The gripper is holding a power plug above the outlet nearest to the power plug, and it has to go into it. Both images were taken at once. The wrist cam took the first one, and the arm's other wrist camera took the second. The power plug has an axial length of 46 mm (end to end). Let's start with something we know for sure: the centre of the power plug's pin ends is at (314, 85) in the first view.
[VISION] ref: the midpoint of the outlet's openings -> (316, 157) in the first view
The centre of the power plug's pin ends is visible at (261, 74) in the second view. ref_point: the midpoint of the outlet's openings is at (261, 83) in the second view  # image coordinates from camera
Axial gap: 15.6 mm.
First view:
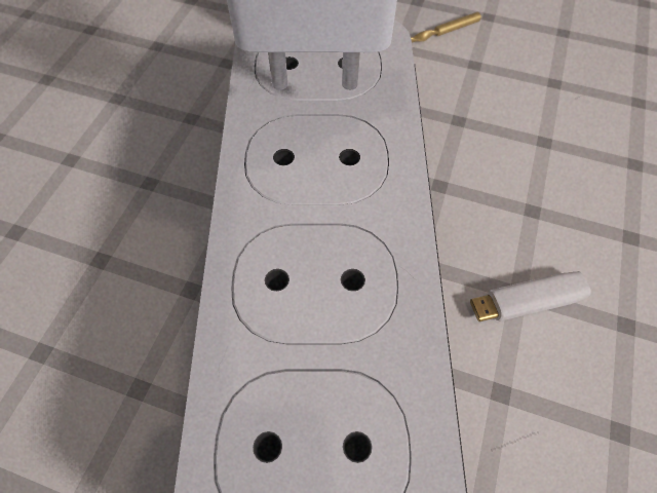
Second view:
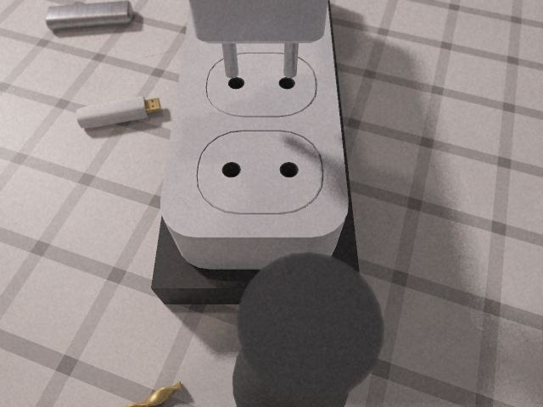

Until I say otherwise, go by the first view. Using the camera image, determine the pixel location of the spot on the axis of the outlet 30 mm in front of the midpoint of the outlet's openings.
(314, 75)
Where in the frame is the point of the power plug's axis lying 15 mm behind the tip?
(313, 40)
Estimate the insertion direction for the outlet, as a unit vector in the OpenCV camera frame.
[0.00, 0.49, 0.87]
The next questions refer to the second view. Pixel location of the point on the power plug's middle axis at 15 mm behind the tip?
(259, 34)
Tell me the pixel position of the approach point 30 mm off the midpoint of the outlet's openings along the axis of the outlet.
(259, 11)
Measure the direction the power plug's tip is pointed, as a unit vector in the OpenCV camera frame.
[0.00, 0.53, 0.85]
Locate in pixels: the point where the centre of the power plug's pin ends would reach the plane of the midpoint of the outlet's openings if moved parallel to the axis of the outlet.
(262, 107)
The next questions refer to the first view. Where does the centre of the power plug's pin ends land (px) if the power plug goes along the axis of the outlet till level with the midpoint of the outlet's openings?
(316, 125)
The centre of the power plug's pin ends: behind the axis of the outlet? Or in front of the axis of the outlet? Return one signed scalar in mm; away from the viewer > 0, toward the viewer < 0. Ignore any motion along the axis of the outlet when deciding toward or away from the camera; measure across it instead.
12.1
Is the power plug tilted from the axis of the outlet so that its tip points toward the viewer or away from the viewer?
Away
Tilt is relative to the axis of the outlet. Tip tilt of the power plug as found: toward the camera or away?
As found, the tip is tilted 2.7° away from the camera.
